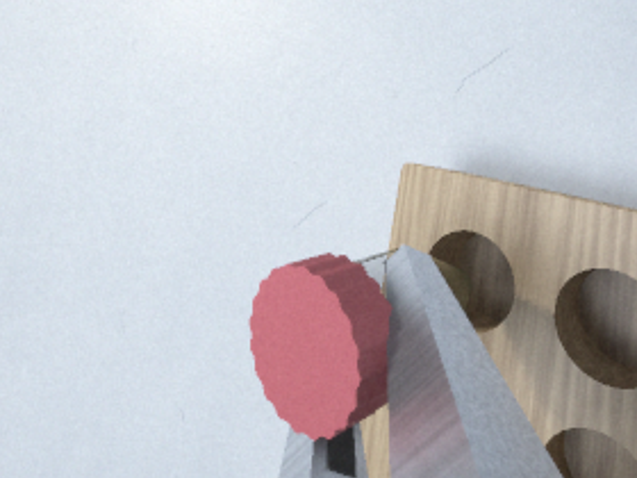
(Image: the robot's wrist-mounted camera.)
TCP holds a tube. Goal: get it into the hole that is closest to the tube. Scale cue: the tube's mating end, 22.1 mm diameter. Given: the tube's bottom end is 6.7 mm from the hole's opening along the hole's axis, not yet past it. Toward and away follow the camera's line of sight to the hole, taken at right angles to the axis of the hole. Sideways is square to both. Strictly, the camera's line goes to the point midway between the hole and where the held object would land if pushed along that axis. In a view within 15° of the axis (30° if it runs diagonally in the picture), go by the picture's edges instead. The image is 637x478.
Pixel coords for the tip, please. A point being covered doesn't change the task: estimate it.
[462, 282]
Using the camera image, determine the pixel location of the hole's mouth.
[467, 280]
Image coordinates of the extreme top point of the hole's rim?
[454, 231]
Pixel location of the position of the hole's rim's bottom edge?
[481, 333]
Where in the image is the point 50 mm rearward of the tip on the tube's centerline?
[313, 342]
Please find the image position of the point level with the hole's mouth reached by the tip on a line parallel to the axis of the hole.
[472, 280]
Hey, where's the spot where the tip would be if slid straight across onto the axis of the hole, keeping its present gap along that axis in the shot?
[457, 282]
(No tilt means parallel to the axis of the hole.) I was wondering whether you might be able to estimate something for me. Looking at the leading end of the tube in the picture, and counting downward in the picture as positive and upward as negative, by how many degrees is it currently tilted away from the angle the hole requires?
-5°
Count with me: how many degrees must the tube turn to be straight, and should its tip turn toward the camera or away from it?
13 degrees, away from the camera.
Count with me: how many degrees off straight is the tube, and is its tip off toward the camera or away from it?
13 degrees, toward the camera.
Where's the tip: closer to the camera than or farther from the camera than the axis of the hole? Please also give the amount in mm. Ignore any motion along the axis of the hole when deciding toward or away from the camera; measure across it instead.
Closer, 1.1 mm
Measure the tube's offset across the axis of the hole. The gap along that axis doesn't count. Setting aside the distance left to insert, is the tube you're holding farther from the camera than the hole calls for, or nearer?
Nearer
